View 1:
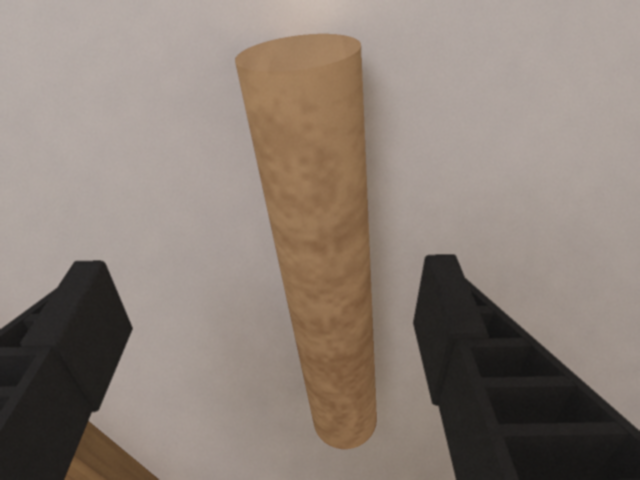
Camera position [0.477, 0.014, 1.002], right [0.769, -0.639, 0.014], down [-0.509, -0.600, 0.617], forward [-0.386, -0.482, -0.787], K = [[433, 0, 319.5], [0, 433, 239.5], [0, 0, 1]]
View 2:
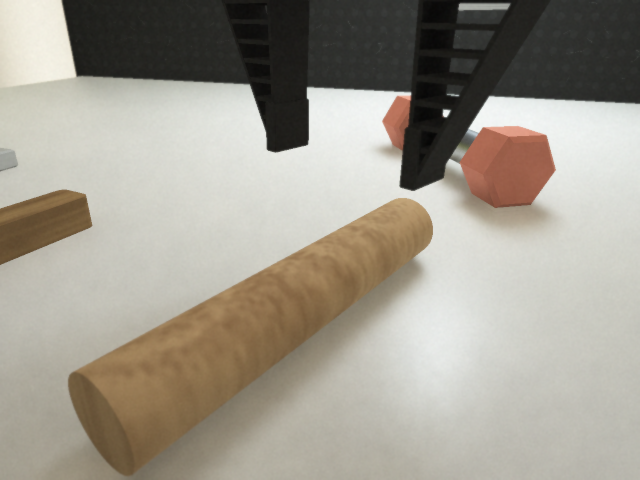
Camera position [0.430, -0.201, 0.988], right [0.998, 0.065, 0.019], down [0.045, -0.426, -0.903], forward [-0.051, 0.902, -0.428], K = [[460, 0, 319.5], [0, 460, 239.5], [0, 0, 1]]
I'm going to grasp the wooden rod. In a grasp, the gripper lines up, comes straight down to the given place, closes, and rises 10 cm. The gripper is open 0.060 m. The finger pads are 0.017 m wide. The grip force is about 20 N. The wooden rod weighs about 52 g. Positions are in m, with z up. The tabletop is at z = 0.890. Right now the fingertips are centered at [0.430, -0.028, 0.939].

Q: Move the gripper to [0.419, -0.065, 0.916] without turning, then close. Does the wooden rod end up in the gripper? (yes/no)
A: no

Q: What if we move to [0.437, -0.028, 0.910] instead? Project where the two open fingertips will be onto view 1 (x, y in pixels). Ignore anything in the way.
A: [177, 199] and [417, 195]

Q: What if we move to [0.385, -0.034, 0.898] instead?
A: [100, 276] and [285, 273]

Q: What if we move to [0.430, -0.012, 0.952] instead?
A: [6, 297] and [378, 290]

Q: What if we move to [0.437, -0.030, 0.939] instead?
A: [151, 285] and [453, 280]

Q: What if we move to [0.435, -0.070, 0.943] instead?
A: [281, 390] and [533, 386]

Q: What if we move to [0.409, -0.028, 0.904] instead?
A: [121, 239] and [332, 236]

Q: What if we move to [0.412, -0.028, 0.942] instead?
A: [67, 342] and [346, 336]
